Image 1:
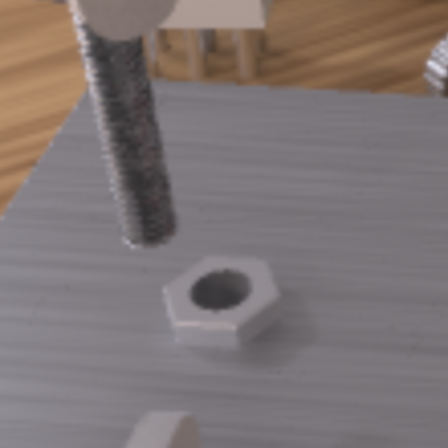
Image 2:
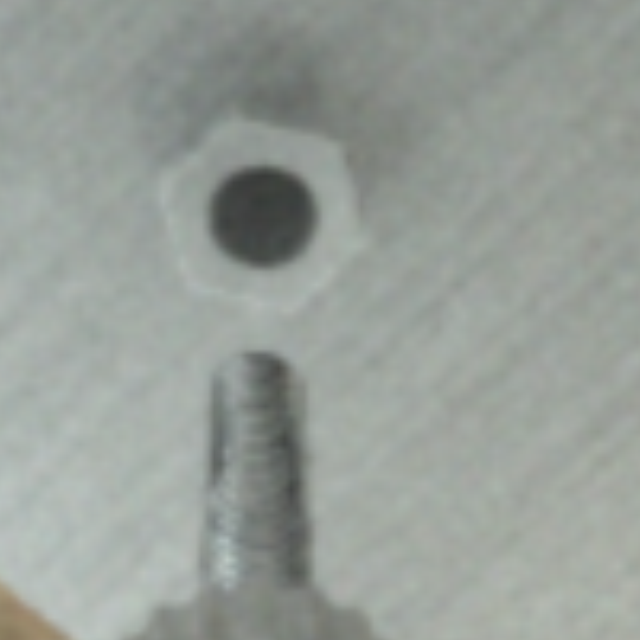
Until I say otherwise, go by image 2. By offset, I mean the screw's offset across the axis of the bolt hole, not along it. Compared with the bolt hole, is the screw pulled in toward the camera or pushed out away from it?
Pushed out
